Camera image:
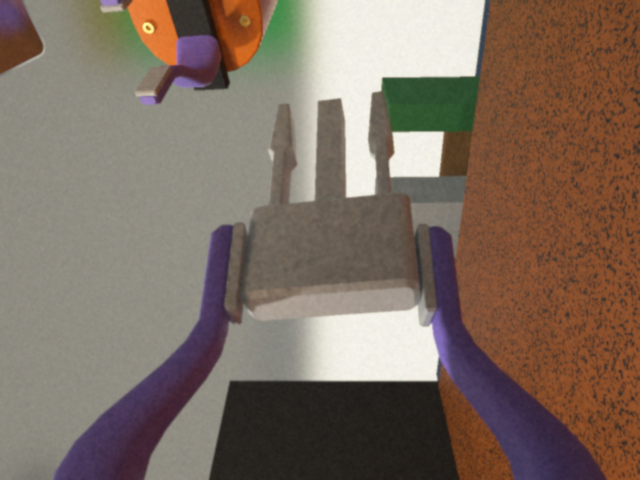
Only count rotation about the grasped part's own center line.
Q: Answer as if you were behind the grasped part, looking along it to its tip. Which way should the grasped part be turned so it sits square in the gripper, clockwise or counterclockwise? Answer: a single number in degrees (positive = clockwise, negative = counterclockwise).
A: 10
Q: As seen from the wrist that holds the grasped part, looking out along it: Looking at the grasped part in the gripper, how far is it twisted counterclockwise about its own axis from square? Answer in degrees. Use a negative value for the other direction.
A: 10
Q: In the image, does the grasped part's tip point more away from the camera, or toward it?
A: Away
